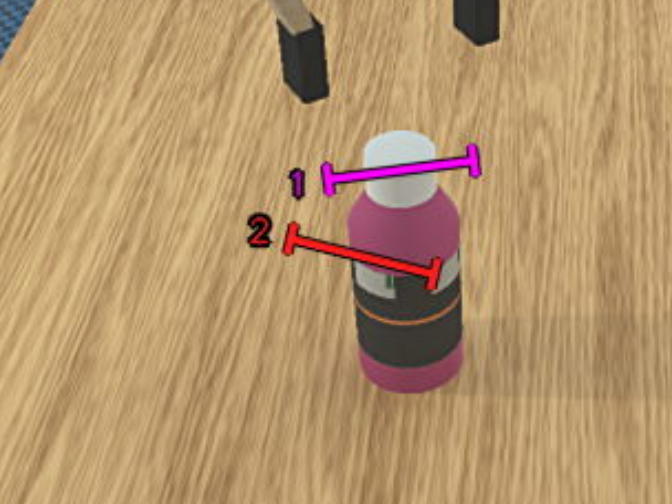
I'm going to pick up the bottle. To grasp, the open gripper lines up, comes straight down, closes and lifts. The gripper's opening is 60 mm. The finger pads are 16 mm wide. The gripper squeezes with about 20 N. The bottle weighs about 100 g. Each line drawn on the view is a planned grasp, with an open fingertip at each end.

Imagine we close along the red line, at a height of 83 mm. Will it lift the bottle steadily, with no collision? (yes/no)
no
